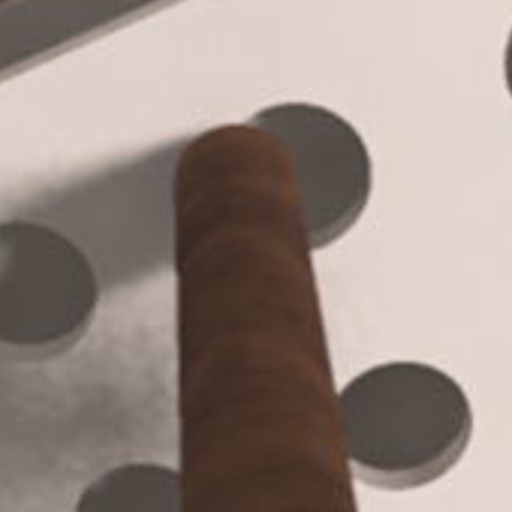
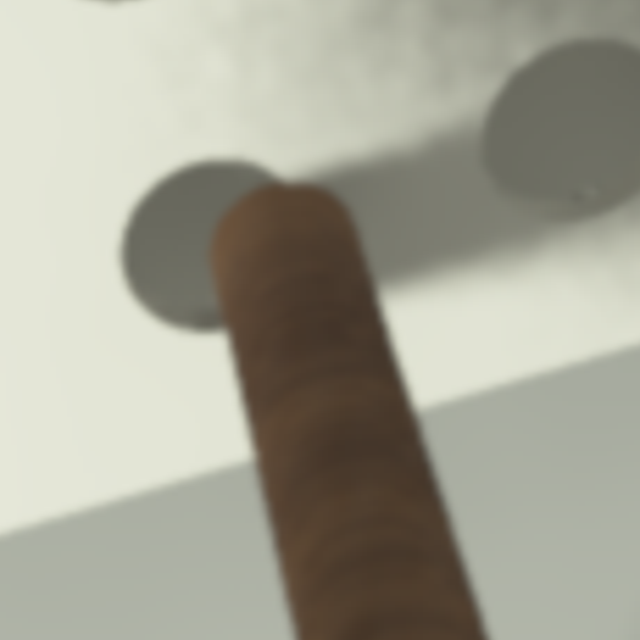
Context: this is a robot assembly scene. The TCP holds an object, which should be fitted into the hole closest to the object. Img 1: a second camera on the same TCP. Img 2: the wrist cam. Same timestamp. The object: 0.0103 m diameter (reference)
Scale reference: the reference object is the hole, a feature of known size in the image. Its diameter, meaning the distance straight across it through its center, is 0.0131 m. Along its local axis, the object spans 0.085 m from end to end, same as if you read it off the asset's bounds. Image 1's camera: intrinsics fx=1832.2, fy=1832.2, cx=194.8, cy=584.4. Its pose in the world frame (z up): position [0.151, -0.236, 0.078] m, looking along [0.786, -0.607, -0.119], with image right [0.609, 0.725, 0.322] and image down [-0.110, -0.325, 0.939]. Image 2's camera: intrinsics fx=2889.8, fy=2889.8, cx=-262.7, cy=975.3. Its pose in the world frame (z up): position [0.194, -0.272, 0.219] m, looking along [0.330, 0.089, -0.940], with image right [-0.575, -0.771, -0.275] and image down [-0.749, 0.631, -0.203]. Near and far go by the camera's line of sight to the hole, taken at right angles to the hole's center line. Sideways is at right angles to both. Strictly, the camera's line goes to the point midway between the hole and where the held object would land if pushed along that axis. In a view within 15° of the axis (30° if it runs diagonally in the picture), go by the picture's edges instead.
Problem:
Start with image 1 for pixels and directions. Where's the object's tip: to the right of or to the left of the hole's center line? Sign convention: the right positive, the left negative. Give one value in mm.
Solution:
-5
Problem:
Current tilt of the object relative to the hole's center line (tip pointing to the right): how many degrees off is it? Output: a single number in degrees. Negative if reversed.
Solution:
-1
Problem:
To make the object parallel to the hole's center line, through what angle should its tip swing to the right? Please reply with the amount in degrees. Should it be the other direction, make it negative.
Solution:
1
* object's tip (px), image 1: (235, 184)
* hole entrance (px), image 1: (293, 179)
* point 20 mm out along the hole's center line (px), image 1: (306, 275)
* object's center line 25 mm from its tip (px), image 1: (247, 308)
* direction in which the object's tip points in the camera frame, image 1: [-0.02, -0.54, 0.84]
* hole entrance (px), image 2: (214, 247)
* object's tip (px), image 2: (283, 250)
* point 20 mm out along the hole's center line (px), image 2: (249, 381)
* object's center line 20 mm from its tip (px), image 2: (320, 384)
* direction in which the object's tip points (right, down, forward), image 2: [0.03, -0.63, 0.78]
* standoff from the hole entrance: 0 mm
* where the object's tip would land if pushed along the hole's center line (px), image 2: (283, 248)
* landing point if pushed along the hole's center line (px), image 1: (235, 183)
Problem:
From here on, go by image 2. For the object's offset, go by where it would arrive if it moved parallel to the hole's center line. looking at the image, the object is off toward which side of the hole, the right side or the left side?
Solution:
the right side
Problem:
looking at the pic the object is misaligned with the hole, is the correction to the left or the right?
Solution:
to the left
